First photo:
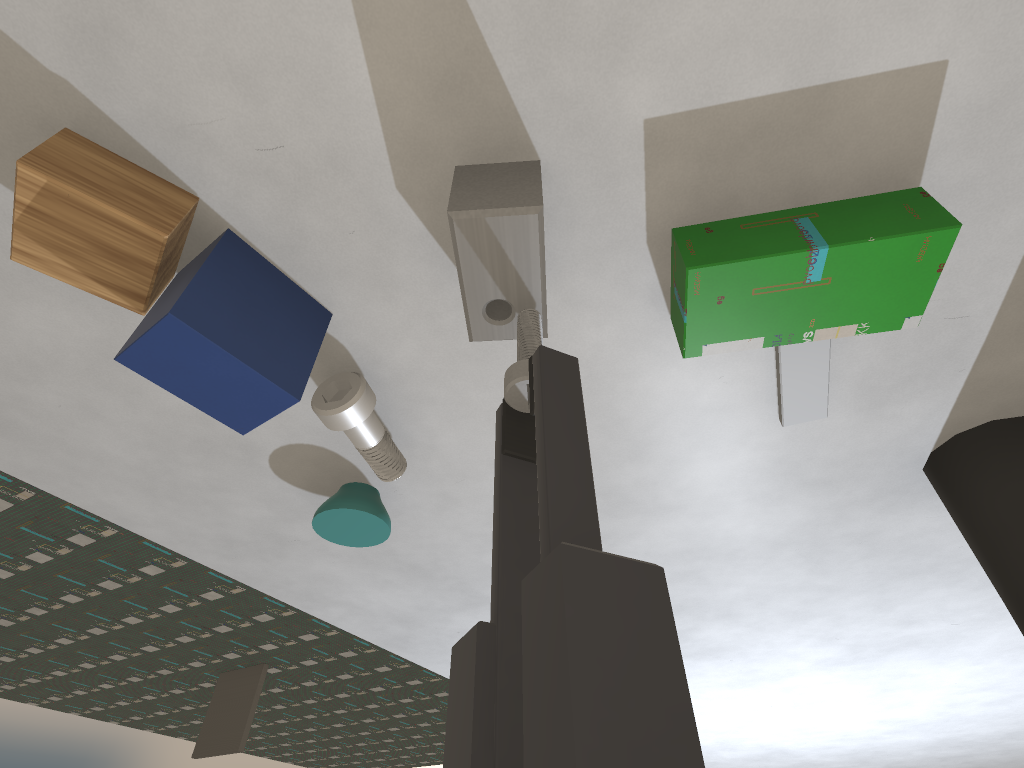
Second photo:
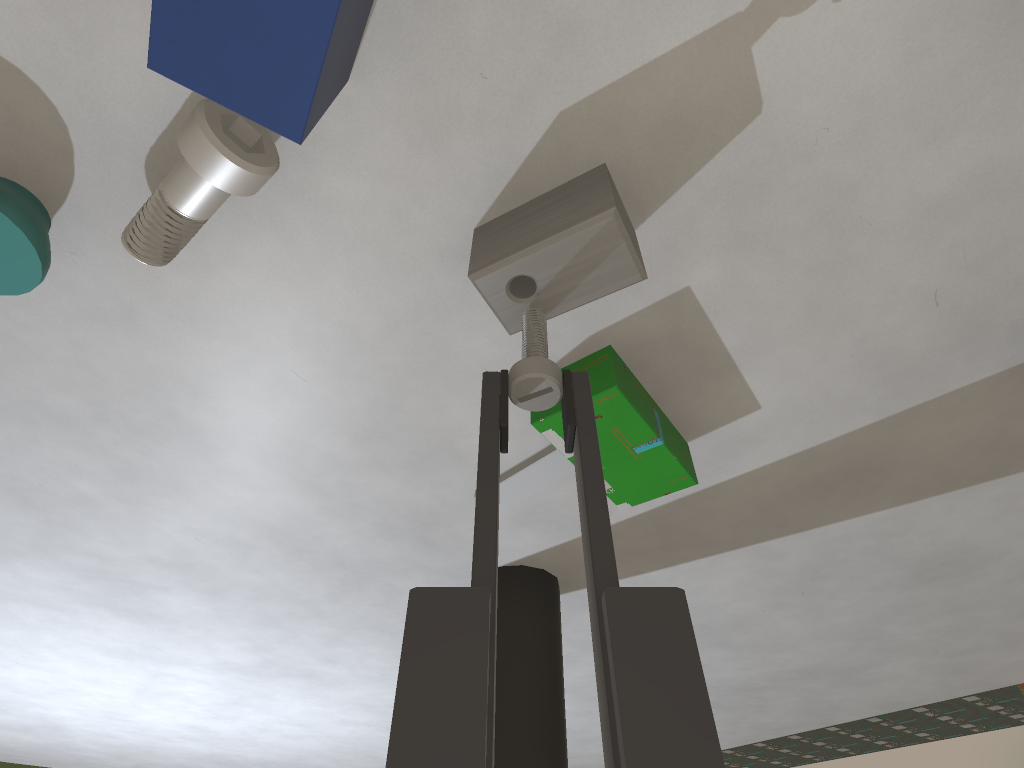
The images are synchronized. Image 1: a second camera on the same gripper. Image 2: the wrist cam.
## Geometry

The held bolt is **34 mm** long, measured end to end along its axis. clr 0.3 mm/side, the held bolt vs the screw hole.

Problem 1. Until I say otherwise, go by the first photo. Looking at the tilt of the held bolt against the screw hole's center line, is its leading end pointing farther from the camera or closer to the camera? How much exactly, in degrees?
0 degrees

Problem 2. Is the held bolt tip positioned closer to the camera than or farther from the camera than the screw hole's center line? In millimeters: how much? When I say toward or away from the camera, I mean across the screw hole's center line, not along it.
farther, 0.3 mm
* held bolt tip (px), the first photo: [529, 317]
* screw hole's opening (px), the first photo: [498, 312]
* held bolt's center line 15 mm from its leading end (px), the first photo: [530, 349]
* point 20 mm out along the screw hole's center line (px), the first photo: [497, 354]
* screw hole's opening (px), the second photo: [522, 289]
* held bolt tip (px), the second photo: [534, 317]
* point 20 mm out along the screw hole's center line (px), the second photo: [522, 330]
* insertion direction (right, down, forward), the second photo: [0.02, -0.71, 0.71]
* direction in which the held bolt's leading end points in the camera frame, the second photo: [0.02, -0.71, 0.71]
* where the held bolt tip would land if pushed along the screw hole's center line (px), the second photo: [534, 313]
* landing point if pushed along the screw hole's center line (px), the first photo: [529, 313]
